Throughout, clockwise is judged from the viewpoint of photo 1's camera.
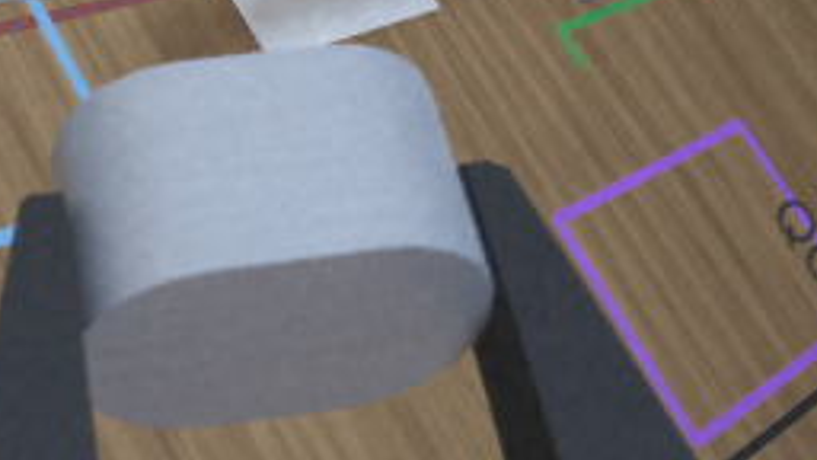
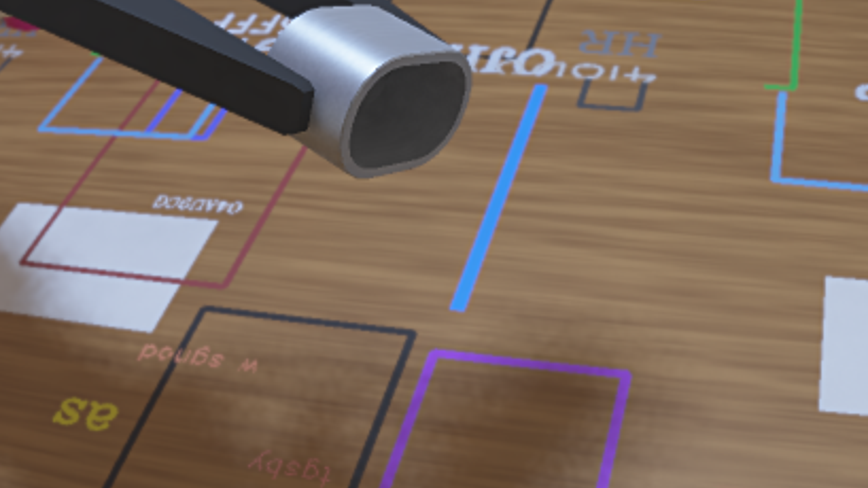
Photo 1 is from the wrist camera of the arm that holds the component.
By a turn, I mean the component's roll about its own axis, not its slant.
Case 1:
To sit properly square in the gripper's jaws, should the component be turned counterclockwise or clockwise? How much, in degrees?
clockwise, 6°
